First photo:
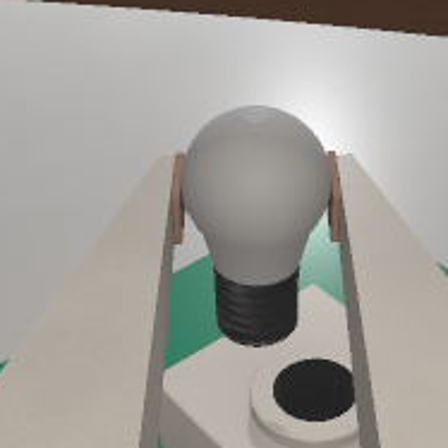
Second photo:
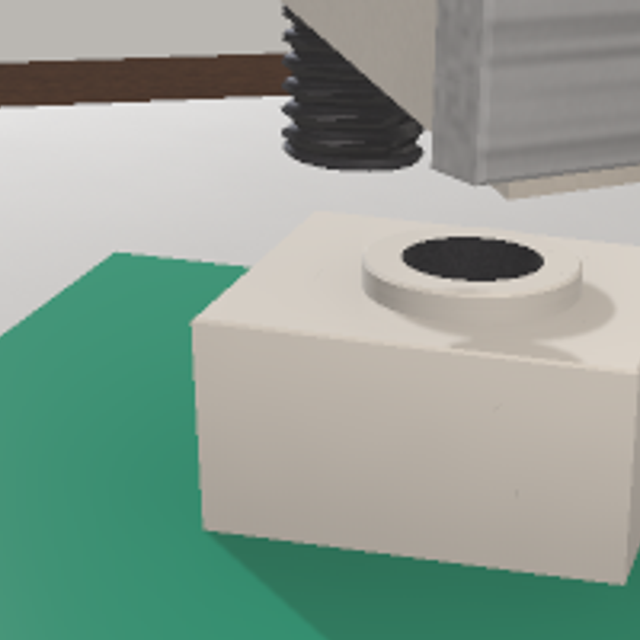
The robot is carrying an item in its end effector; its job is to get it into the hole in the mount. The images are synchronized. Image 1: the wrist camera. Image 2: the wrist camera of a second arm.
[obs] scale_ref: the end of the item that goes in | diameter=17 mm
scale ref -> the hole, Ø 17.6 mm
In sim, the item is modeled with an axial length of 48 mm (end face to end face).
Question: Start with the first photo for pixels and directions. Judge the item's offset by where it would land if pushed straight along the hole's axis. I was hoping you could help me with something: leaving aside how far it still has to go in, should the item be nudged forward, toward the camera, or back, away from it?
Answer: forward
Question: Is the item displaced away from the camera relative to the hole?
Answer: Yes
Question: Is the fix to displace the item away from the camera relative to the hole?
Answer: No
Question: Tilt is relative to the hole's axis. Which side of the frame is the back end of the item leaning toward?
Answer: Right
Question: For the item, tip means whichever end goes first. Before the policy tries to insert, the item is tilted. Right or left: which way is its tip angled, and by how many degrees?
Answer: Left, 2 degrees
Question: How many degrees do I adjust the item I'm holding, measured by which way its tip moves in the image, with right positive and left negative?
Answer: 2°
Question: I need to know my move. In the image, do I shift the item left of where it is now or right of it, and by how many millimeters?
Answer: Right of it, 11.5 mm
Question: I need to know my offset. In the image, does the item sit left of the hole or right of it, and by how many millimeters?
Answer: Left of it, 11.5 mm
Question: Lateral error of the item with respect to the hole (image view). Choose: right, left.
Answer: Left
